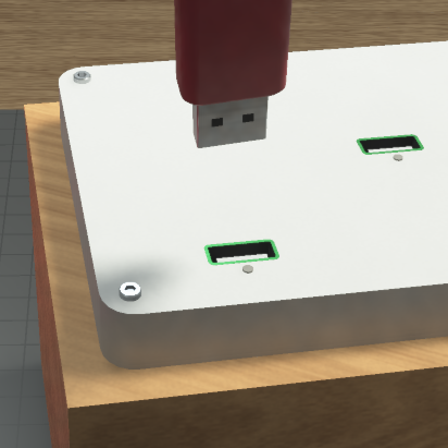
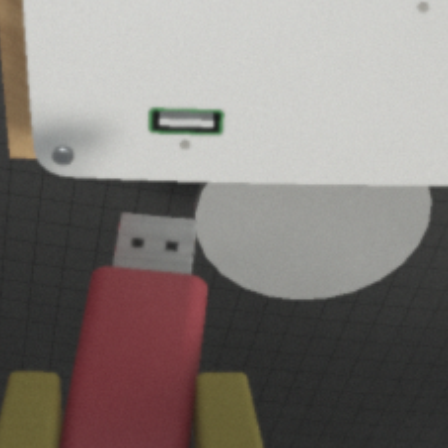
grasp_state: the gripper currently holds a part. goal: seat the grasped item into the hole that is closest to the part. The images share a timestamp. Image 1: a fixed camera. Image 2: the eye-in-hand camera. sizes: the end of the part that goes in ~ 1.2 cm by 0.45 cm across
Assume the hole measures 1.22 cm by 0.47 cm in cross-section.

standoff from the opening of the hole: 26 mm
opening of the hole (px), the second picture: [186, 121]
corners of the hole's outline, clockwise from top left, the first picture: [207, 247], [270, 241], [276, 257], [212, 263]
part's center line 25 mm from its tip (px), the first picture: [232, 18]
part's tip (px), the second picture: [158, 223]
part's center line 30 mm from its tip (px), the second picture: [133, 391]
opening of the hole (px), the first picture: [241, 252]
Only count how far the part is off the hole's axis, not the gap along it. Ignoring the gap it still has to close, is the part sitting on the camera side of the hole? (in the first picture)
Yes
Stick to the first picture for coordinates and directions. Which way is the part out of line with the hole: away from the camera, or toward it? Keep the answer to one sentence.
It is out of line toward the camera.
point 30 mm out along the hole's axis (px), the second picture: [183, 240]
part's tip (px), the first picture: [229, 135]
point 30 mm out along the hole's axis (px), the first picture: [253, 115]
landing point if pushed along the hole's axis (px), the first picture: [221, 254]
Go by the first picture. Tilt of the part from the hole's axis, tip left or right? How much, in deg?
right, 2°
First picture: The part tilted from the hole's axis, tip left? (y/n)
no
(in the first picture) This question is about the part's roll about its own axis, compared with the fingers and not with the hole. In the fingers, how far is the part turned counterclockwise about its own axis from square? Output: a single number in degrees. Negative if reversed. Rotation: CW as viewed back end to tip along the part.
1
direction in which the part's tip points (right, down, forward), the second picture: [0.14, -0.65, 0.75]
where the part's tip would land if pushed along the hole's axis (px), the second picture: [164, 121]
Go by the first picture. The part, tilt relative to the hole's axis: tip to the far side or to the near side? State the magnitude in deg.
far side, 10°
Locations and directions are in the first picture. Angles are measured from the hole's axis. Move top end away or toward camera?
away
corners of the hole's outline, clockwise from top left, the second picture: [152, 110], [221, 112], [219, 133], [151, 130]
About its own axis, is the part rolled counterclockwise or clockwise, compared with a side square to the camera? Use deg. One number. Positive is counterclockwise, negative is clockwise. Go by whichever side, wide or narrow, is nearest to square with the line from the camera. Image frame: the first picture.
13
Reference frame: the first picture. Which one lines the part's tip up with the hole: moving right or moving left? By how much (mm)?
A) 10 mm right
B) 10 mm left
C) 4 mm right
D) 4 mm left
C
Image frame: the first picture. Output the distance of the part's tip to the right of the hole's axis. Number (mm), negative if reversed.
-4
